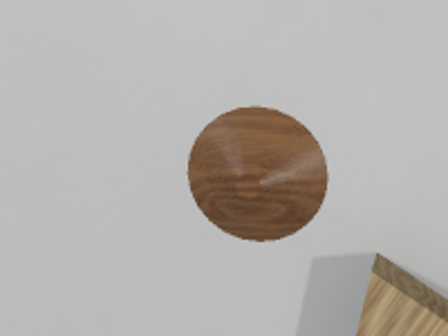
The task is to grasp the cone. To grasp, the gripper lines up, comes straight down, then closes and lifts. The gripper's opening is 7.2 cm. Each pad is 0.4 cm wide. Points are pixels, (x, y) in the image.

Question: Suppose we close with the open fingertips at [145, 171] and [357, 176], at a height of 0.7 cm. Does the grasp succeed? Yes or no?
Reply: No
